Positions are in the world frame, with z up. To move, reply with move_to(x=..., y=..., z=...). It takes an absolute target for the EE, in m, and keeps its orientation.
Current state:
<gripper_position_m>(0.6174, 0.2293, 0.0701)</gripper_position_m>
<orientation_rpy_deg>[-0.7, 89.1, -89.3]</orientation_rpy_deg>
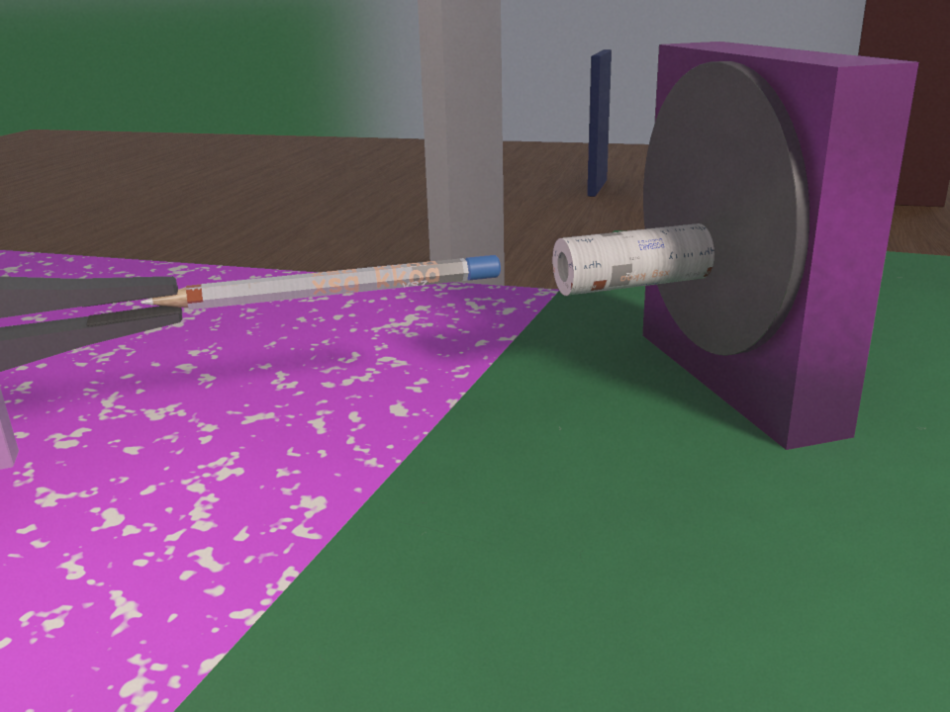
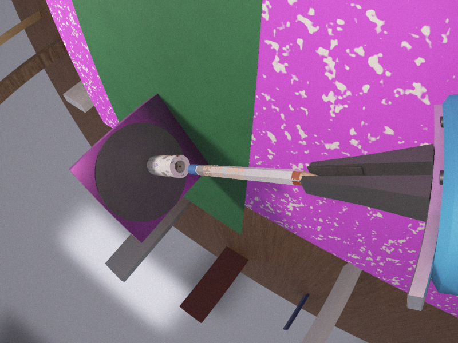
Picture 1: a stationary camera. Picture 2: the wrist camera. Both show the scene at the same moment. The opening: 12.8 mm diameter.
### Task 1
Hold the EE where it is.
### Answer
move_to(x=0.6174, y=0.2293, z=0.0701)
